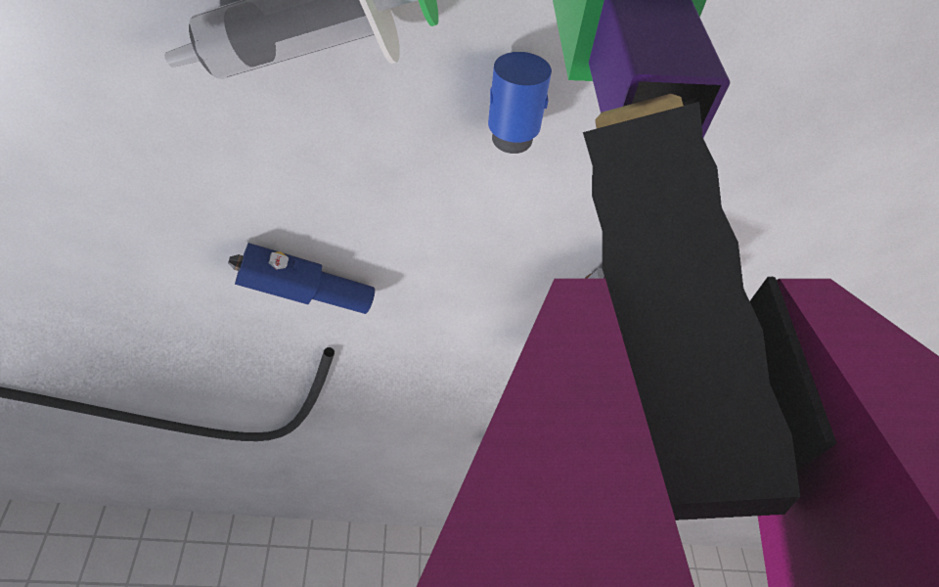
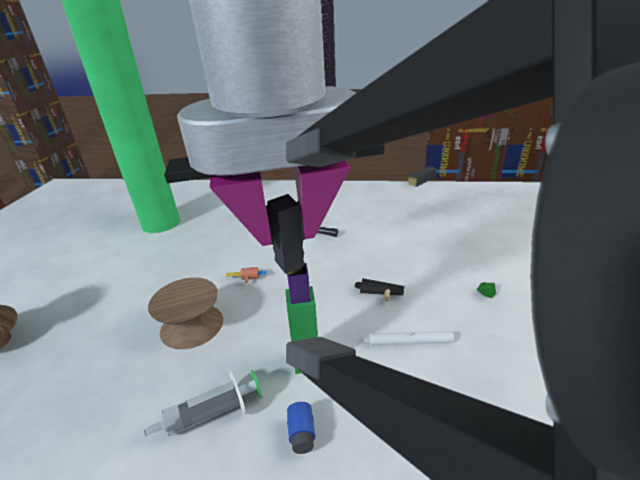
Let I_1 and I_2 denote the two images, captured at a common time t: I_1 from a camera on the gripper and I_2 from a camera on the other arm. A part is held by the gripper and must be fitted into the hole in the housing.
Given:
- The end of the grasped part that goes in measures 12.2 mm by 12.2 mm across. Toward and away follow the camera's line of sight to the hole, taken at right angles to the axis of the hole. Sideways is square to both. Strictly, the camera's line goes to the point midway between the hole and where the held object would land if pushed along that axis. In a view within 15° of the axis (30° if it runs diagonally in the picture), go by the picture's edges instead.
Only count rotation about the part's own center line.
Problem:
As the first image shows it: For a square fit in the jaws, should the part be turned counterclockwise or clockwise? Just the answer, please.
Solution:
Clockwise

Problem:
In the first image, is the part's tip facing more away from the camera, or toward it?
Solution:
Away

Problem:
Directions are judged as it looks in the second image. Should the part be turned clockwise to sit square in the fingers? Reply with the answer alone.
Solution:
Yes

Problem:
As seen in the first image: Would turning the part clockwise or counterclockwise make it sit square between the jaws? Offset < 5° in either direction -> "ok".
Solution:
Clockwise
